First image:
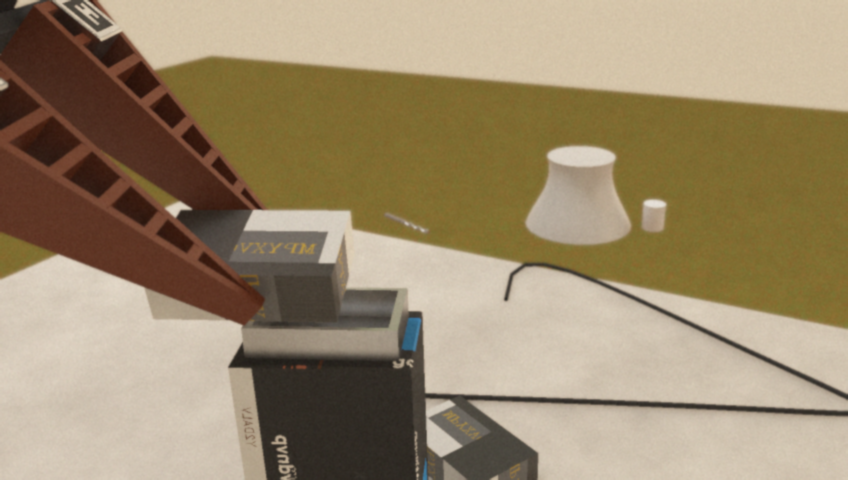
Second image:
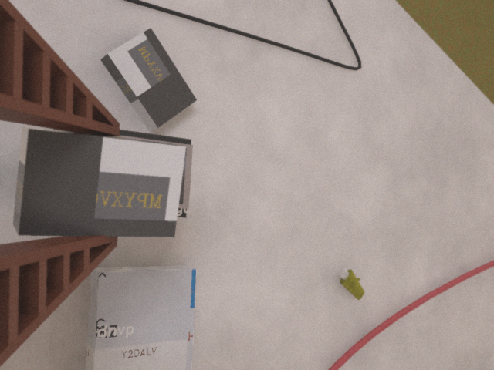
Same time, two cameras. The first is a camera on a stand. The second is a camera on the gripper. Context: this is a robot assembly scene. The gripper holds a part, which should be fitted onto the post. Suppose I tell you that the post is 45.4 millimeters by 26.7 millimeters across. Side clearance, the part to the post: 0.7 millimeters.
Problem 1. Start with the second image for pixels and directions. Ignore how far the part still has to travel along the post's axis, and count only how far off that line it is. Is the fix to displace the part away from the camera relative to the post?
Yes
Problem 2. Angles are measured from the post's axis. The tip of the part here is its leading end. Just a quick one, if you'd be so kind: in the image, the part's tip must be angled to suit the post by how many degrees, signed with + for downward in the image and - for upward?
+9.7°
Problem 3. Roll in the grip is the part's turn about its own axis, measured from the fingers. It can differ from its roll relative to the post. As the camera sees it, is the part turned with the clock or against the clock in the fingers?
with
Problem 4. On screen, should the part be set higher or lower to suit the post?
higher
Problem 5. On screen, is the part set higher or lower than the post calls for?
lower
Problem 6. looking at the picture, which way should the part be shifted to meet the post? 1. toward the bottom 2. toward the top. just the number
2
